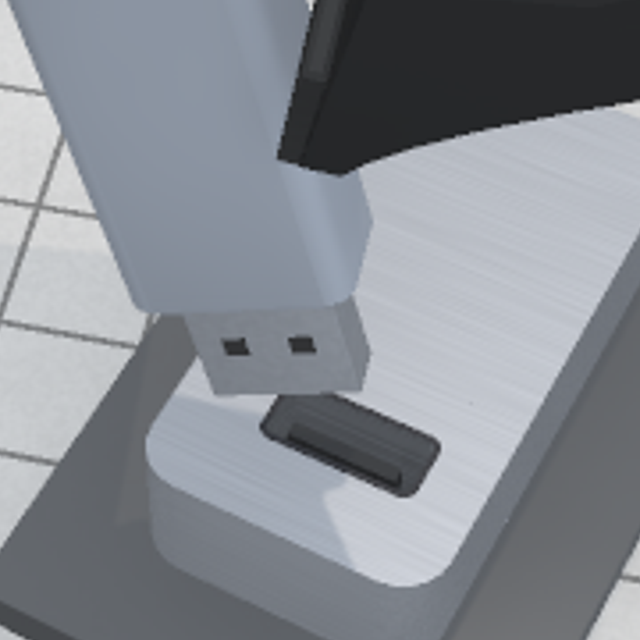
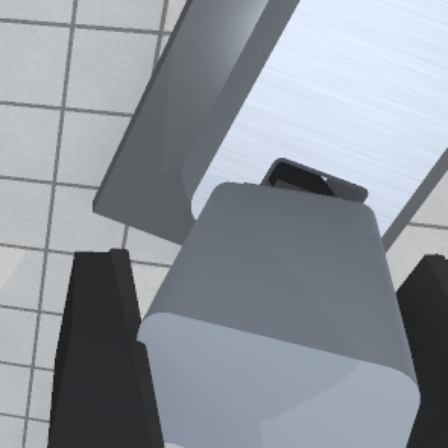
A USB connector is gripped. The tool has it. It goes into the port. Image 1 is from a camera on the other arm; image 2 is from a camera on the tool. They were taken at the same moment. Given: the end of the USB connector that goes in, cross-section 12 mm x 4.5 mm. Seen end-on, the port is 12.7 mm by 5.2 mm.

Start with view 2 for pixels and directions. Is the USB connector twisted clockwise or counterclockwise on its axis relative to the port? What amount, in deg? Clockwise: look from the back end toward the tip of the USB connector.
17 deg counterclockwise
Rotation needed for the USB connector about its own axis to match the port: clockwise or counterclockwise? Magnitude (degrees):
17 deg clockwise
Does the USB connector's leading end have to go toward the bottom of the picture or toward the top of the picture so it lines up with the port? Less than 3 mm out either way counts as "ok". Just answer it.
ok
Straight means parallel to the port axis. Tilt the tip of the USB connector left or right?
Left
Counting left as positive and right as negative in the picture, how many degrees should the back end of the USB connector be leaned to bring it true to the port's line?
-16°
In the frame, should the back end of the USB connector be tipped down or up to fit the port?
down
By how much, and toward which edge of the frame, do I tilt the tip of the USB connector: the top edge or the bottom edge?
7° toward the top edge
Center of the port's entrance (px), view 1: [350, 437]
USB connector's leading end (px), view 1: [292, 375]
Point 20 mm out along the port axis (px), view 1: [360, 289]
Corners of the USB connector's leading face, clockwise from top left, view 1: [226, 356], [372, 351], [362, 395], [213, 398]
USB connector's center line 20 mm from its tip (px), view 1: [225, 186]
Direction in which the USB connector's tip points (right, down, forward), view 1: [0.31, 0.65, 0.69]
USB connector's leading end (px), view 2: [288, 205]
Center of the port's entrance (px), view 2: [312, 192]
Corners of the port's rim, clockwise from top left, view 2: [279, 160], [365, 192], [344, 223], [259, 191]
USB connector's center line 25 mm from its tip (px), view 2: [278, 270]
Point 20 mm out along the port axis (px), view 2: [360, 262]
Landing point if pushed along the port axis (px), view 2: [276, 185]
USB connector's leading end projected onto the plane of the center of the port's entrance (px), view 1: [291, 422]
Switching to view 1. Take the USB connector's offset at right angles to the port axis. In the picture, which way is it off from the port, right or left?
left
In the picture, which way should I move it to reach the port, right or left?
right
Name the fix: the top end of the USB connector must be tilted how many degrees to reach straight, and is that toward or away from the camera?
10 degrees toward the camera
